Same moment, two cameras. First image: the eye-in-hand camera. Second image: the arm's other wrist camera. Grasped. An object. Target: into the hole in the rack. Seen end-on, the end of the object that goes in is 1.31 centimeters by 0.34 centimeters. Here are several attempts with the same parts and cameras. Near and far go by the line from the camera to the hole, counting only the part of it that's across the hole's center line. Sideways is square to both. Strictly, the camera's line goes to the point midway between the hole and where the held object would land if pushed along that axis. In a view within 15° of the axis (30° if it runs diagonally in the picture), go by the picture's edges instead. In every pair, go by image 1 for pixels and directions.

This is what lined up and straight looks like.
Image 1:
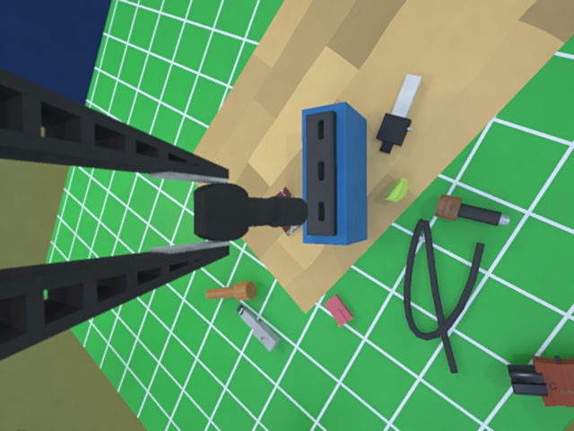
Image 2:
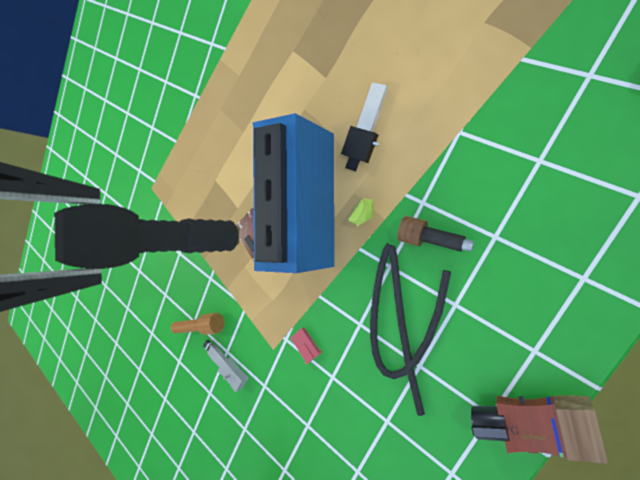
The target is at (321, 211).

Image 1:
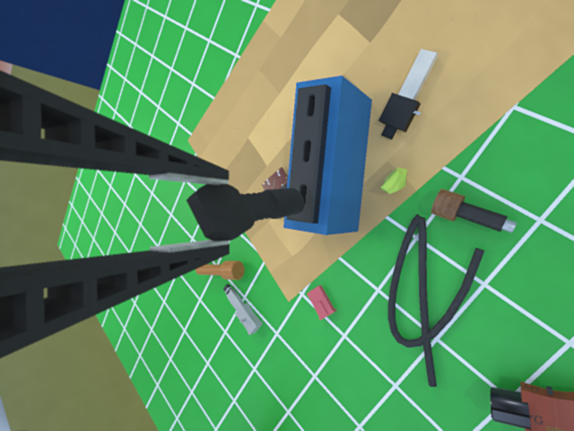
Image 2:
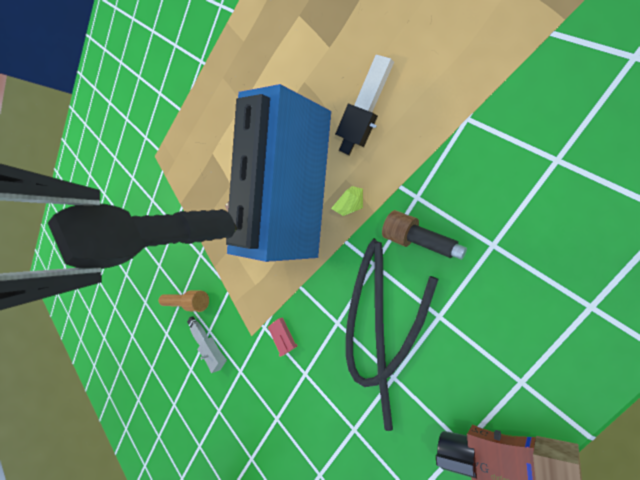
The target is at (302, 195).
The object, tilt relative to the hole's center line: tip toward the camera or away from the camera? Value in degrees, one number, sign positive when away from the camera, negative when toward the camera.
9
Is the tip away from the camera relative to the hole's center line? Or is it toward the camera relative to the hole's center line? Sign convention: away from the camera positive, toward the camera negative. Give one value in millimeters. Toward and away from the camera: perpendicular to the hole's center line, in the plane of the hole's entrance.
-0.6
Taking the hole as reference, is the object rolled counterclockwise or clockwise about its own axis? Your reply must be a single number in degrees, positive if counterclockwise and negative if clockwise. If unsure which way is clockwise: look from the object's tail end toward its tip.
36
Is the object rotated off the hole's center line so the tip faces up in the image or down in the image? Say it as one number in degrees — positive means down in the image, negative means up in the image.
-5
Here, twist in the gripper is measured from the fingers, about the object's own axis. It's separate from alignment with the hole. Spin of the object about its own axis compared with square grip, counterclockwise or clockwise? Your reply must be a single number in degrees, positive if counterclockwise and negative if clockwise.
30

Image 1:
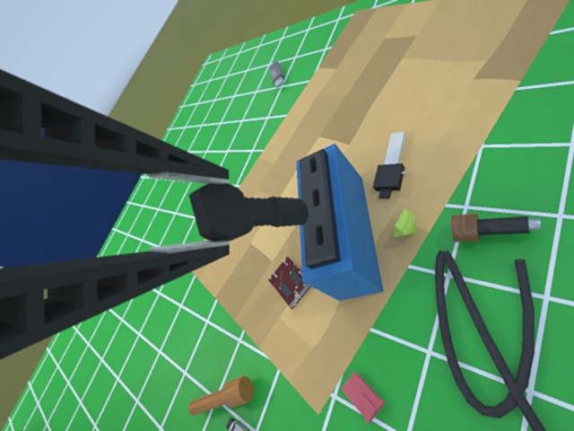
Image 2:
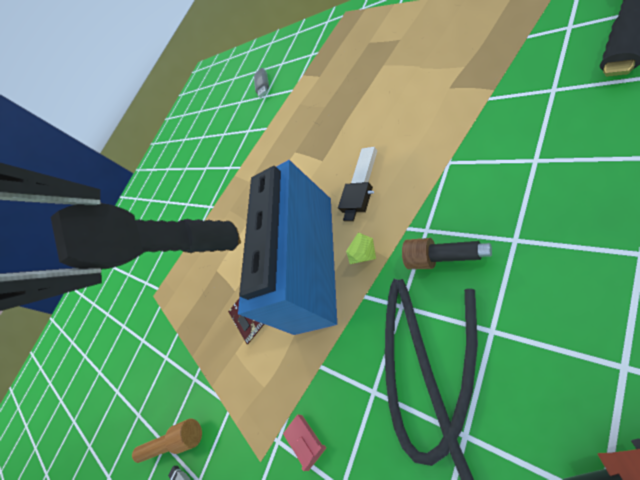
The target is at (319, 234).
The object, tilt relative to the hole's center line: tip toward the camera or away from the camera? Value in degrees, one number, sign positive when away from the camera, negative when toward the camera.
21
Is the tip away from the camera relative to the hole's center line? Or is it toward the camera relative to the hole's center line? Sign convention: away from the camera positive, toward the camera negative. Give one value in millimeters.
13.2
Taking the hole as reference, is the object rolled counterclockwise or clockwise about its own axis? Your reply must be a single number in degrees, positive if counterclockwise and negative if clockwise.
2
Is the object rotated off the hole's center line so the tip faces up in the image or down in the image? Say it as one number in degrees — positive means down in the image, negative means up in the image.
-17
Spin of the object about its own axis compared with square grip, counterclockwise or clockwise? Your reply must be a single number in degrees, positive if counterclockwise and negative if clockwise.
20

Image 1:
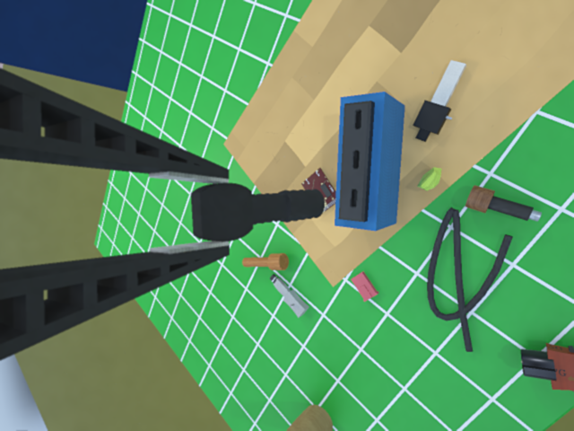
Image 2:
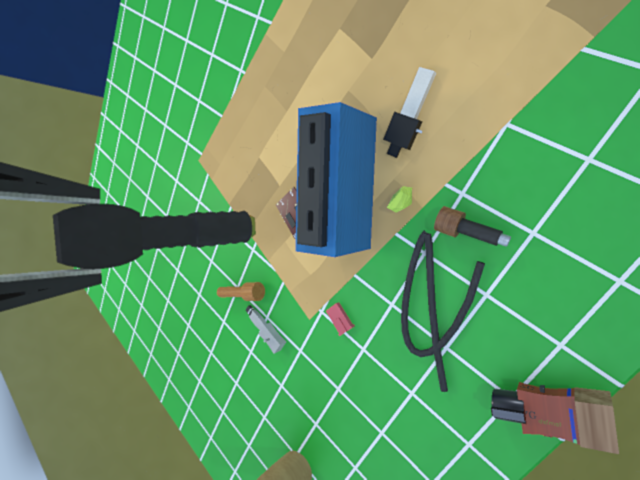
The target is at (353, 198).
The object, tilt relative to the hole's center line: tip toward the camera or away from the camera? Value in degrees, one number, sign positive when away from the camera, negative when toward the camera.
-4
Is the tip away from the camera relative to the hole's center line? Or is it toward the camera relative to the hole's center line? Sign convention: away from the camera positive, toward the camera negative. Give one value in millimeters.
-3.2
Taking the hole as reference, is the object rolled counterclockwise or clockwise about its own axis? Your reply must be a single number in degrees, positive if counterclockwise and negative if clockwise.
5
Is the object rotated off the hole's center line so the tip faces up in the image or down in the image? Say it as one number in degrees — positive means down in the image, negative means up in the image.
1
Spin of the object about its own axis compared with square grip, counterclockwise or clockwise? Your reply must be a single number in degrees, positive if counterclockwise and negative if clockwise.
-1
